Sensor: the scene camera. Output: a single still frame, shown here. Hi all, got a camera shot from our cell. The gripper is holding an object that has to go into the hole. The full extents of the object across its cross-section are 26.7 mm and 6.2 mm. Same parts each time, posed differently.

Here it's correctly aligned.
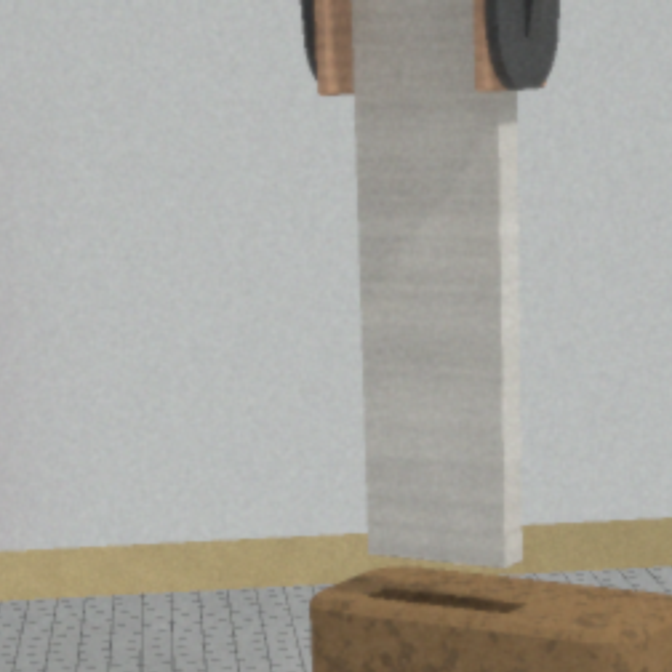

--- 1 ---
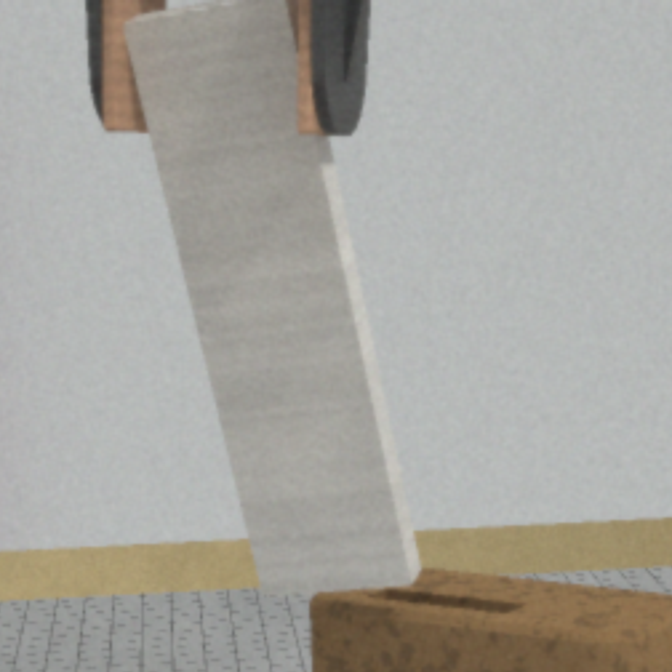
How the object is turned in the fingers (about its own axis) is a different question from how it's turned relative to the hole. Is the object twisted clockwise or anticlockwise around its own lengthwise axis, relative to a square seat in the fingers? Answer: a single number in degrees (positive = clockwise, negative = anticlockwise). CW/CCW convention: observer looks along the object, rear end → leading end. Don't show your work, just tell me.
-1

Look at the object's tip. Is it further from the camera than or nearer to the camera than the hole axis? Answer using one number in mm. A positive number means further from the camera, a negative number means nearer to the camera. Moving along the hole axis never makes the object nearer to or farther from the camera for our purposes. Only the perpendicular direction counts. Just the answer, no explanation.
-5.7

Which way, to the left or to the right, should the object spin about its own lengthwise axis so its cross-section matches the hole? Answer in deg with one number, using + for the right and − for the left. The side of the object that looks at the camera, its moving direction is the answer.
-14

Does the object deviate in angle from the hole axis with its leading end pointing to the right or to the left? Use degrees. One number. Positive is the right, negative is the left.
+10

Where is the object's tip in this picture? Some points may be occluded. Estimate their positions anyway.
(341, 583)

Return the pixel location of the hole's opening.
(445, 600)

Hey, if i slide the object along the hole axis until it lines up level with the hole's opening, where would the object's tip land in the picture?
(342, 611)

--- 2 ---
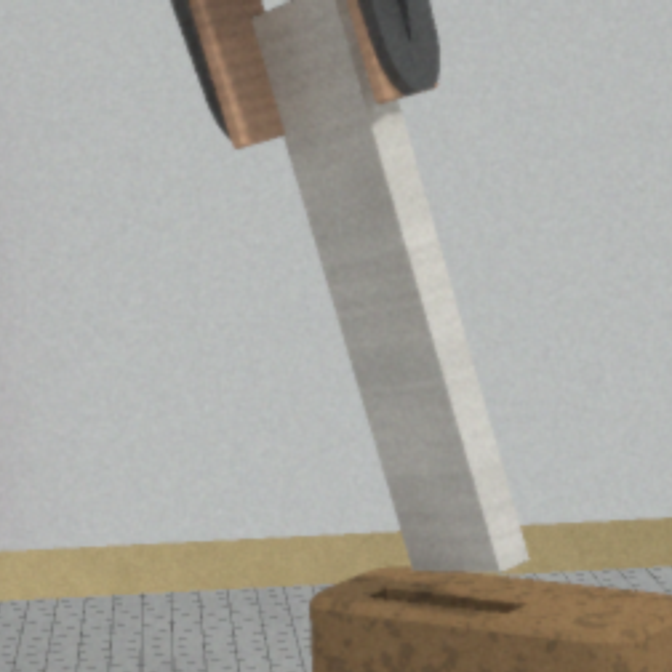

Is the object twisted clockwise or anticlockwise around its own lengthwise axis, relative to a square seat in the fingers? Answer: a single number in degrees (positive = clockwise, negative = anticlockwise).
+31

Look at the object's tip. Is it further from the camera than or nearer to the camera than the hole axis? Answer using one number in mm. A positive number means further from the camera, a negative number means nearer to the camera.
-2.3

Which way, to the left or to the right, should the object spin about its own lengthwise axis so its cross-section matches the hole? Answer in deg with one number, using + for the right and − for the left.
+25

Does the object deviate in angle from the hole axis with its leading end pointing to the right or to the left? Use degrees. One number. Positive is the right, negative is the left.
+15

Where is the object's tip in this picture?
(469, 566)

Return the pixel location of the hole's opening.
(445, 600)

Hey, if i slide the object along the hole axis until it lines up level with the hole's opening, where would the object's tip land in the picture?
(470, 602)

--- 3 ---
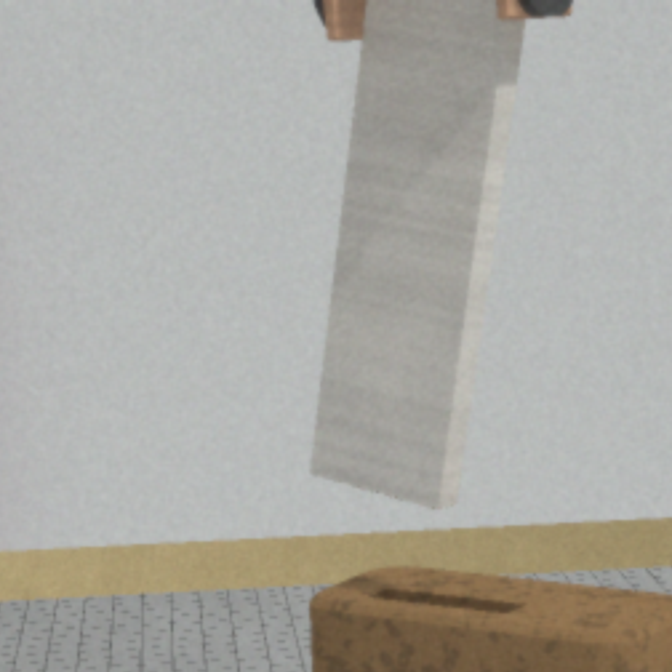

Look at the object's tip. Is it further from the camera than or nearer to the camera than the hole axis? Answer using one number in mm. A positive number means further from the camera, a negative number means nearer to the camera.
+7.6

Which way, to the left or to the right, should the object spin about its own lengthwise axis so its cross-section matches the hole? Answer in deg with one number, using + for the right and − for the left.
+2

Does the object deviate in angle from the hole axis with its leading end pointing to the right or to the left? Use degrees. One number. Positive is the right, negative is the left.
-9

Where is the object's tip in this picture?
(382, 489)

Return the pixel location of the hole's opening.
(445, 600)

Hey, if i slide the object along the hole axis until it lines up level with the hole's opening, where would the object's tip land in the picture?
(385, 591)

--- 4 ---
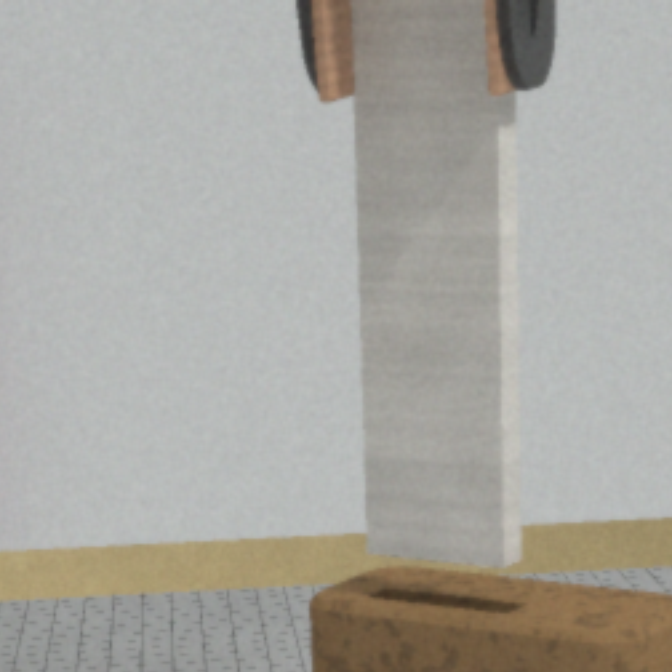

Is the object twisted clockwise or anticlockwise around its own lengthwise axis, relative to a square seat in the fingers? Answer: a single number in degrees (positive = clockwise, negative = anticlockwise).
+8

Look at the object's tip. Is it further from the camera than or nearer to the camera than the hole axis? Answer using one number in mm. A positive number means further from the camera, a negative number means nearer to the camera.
+0.1

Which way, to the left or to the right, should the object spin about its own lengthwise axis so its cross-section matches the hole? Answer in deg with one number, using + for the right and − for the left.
0

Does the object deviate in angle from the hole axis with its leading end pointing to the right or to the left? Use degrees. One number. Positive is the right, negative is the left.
0

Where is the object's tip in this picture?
(443, 557)

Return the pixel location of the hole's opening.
(445, 600)

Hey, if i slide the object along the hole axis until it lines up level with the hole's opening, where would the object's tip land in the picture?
(444, 600)

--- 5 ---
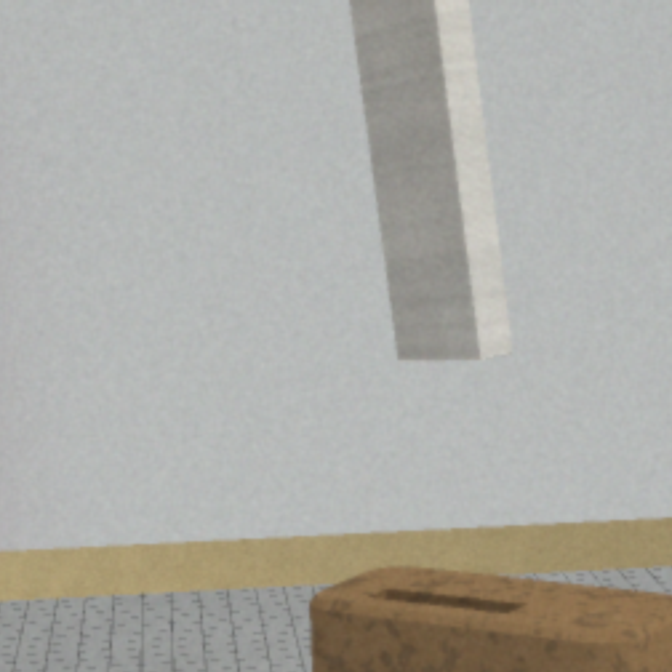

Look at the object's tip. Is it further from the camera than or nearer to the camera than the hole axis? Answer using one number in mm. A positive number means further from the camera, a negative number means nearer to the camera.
+0.6

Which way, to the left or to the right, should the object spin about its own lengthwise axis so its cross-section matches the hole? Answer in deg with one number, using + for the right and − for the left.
+29

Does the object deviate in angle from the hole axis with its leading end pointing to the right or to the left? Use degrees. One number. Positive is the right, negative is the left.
+6

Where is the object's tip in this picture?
(453, 358)

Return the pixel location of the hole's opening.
(445, 600)

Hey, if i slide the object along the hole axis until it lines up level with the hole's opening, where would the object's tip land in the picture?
(458, 599)

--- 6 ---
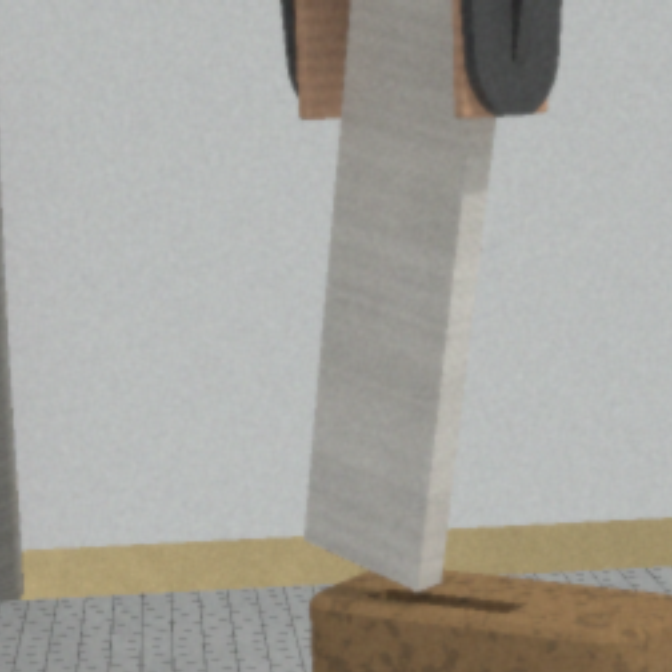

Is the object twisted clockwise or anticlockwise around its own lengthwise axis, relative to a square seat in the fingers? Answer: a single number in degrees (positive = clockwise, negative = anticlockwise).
0

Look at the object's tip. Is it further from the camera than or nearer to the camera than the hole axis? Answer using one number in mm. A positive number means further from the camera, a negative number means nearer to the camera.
+5.5

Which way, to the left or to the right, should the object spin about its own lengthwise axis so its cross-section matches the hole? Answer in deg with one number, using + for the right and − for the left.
+10

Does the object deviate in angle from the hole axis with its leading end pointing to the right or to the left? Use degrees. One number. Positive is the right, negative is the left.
-7

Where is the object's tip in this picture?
(371, 561)

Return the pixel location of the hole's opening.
(445, 600)

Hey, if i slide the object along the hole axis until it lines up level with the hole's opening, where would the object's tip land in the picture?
(372, 594)
